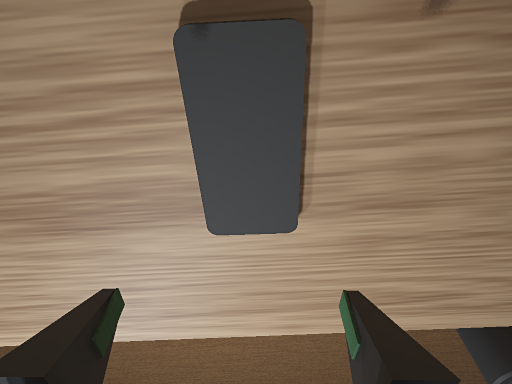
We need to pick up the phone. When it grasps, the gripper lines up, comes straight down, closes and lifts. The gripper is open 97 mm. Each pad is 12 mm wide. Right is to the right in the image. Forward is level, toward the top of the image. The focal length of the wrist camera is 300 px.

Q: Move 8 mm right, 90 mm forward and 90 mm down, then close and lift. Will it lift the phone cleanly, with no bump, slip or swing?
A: Yes.
